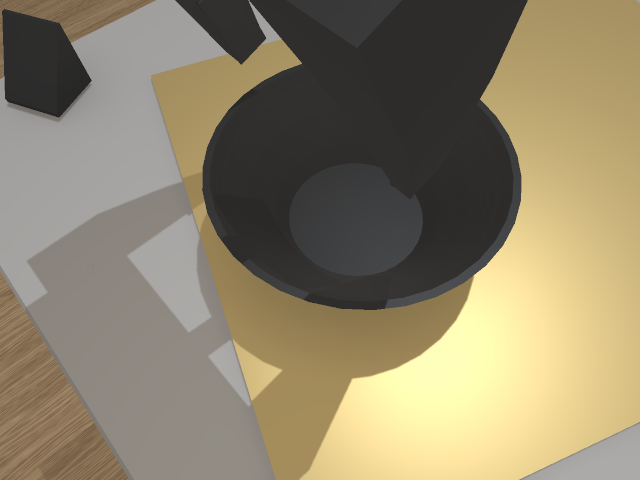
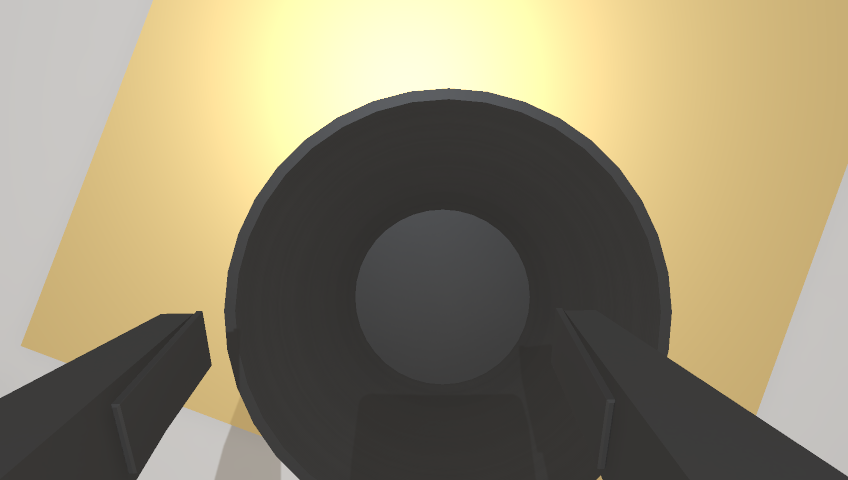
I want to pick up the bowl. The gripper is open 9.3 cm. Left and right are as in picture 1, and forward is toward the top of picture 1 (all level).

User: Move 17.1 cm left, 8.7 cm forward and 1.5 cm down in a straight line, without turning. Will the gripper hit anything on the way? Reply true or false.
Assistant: false
